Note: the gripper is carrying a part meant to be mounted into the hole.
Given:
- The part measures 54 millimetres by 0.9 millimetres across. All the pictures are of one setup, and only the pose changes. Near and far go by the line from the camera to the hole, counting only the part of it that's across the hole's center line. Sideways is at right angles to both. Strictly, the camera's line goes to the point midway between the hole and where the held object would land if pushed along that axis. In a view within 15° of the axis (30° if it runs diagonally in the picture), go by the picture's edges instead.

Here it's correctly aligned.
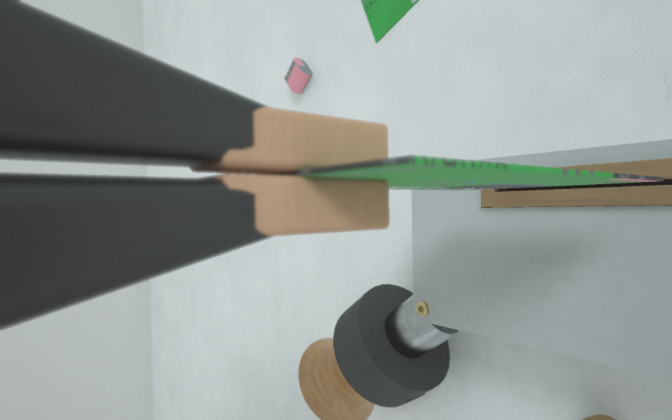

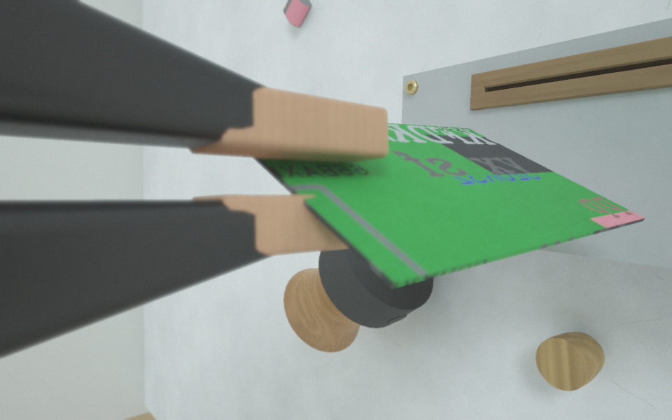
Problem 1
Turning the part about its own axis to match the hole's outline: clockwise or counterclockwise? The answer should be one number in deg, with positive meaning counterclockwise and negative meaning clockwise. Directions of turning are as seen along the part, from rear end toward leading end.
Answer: +27

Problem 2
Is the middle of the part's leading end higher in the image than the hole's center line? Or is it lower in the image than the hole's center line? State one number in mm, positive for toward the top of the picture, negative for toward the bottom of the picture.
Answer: -25.5

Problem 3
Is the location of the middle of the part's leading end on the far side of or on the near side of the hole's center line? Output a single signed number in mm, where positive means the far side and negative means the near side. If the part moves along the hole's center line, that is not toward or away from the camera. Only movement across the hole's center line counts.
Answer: -10.7

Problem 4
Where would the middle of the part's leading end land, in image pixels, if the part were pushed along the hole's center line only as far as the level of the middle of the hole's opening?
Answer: (569, 170)

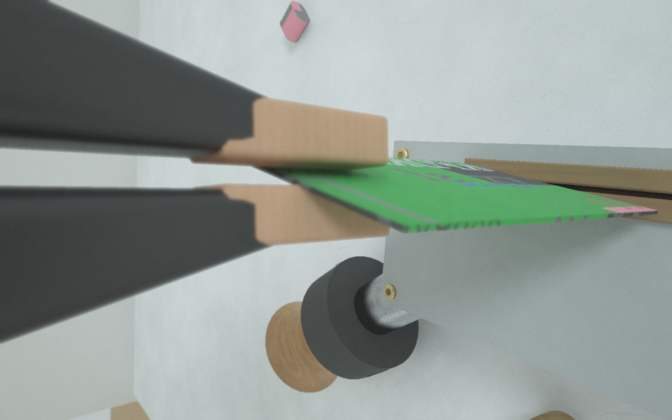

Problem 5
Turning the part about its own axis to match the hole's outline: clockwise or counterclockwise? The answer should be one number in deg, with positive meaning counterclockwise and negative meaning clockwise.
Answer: +8

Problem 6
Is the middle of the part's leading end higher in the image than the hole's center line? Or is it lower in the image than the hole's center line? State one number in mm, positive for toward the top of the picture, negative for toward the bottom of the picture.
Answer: +0.4

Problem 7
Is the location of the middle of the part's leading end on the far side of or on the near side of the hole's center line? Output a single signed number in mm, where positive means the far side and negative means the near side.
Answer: +3.5

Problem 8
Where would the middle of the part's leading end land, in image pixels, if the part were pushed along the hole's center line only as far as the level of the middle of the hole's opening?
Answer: (550, 184)

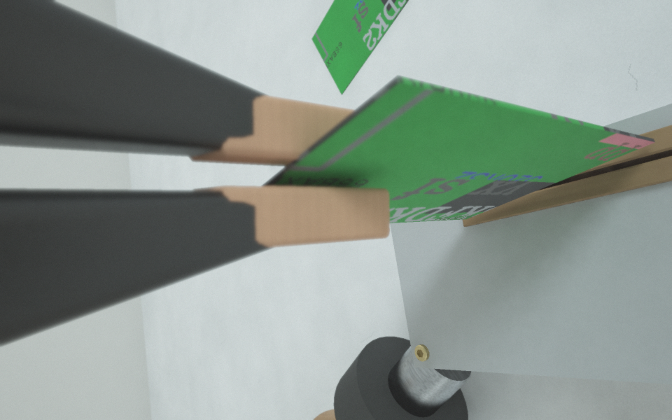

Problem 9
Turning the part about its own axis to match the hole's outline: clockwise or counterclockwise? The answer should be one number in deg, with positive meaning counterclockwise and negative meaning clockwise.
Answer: -8

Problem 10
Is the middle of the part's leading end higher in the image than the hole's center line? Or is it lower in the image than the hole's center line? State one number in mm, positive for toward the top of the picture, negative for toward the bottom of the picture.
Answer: -1.0

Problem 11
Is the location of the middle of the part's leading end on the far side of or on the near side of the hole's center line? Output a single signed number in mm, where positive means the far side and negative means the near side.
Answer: +2.4

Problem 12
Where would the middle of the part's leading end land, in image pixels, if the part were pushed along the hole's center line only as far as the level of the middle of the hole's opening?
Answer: (549, 185)

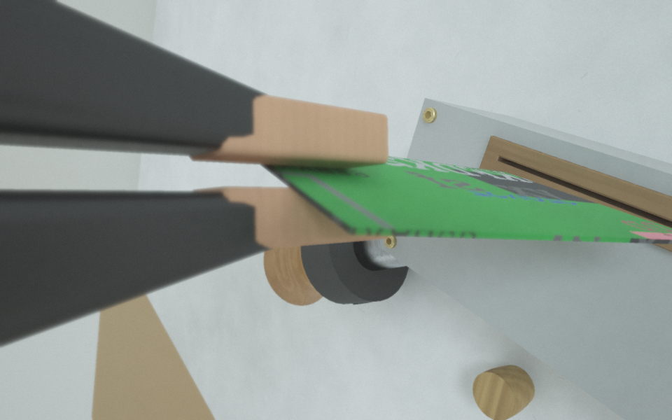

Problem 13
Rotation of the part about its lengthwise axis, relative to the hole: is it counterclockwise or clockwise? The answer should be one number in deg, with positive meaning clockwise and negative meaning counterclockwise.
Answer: -4

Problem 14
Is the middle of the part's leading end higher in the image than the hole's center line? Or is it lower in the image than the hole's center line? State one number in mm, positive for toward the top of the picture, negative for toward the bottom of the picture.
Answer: -3.3

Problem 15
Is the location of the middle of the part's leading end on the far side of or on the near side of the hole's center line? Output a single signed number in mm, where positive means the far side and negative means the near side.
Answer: -7.2

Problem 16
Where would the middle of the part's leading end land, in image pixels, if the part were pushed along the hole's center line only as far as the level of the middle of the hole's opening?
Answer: (605, 201)

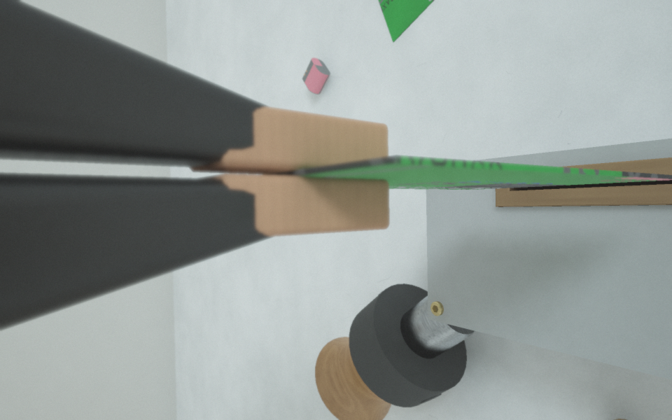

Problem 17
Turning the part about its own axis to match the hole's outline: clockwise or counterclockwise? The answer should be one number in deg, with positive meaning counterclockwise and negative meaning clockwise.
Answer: 0

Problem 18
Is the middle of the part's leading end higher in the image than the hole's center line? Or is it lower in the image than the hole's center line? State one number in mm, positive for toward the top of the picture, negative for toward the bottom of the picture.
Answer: -0.1

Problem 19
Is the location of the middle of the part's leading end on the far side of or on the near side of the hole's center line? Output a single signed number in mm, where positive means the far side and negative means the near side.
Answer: 0.0

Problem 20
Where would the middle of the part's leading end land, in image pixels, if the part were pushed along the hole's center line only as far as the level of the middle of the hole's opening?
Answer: (592, 185)

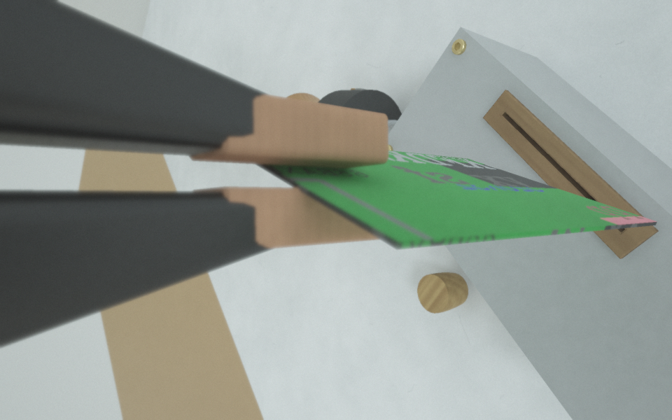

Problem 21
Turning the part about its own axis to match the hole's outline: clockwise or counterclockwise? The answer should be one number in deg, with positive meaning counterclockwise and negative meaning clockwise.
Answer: -27

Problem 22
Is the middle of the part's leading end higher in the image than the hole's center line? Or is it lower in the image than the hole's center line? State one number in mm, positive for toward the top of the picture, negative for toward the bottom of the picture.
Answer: -6.1

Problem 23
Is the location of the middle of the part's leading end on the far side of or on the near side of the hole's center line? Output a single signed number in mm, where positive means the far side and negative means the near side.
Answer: -8.9

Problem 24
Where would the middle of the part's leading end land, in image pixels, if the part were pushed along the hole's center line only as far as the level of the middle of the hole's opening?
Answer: (583, 187)

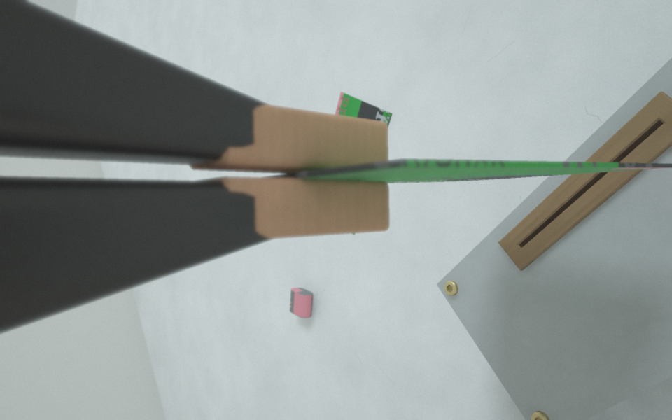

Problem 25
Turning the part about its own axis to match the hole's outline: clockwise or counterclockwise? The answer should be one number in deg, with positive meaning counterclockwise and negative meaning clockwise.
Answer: +41

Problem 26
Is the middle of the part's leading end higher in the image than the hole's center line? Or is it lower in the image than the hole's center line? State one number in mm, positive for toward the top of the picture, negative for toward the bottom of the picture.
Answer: +4.6

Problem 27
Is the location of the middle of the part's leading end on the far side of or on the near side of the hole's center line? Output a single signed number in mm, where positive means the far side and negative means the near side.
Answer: -1.3

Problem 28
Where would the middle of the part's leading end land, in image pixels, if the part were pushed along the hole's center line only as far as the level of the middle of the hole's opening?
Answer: (587, 176)
